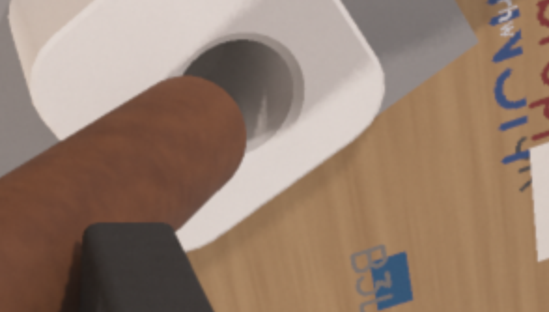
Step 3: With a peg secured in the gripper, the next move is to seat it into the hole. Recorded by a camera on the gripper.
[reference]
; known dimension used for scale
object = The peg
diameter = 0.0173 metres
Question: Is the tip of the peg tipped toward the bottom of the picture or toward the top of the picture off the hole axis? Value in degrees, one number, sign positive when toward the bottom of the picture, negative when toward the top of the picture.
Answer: 0

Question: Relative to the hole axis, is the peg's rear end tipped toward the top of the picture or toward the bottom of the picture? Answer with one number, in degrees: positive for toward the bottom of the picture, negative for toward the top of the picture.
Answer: 0

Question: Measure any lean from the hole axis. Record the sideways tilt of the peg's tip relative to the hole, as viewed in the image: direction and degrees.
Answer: Right, 32°

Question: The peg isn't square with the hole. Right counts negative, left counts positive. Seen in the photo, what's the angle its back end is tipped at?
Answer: 32°

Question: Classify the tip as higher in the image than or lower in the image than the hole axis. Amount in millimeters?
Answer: Lower, 2.8 mm

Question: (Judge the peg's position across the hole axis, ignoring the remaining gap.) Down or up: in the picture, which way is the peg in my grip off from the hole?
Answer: down

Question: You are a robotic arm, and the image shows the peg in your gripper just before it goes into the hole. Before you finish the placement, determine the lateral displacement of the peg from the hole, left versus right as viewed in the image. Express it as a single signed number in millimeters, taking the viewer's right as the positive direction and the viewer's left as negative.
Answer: -8.7 mm

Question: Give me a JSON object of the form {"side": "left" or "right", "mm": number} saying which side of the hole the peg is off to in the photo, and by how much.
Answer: {"side": "left", "mm": 8.7}
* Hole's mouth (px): (235, 102)
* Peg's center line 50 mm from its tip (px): (17, 267)
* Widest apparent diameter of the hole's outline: 129 px
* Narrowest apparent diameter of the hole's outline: 110 px
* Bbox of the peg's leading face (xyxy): [126, 75, 246, 196]
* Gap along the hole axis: 7.6 mm
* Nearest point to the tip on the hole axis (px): (250, 118)
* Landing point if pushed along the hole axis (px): (172, 121)
